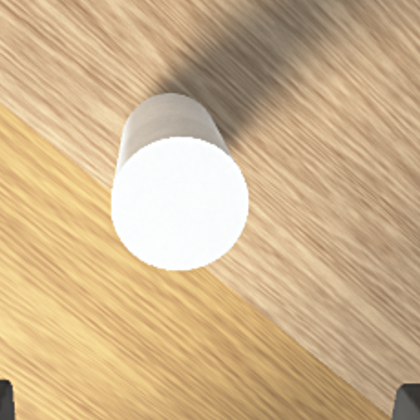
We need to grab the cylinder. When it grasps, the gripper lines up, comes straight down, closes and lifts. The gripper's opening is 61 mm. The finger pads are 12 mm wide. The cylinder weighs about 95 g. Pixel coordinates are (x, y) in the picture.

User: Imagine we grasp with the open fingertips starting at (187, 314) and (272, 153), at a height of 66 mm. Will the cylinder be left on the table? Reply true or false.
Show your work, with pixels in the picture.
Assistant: Way in: clear.
The fingers overlap it by 24 mm from their tips.
They only catch its edge, so the first finger pushes it aside.
Answer: true
